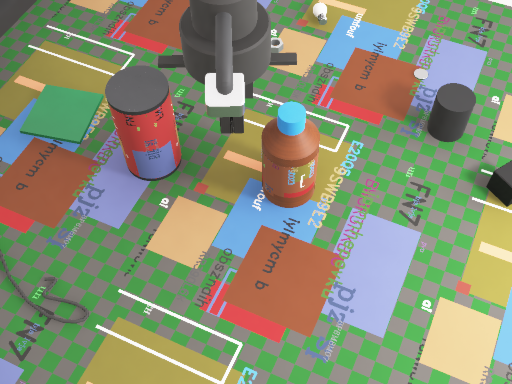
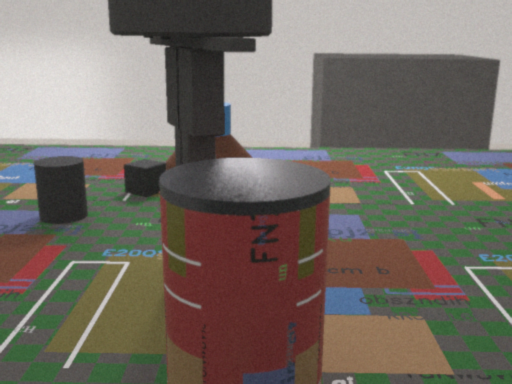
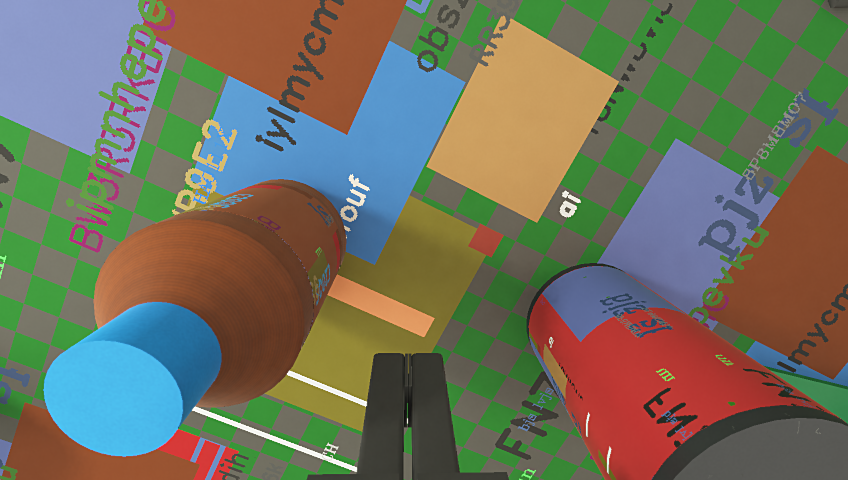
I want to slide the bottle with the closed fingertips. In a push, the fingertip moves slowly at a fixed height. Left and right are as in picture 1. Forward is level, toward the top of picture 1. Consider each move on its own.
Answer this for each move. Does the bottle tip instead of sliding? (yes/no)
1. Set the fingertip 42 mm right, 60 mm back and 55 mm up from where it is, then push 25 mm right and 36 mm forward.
yes
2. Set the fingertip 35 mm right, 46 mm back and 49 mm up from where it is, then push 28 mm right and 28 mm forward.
yes
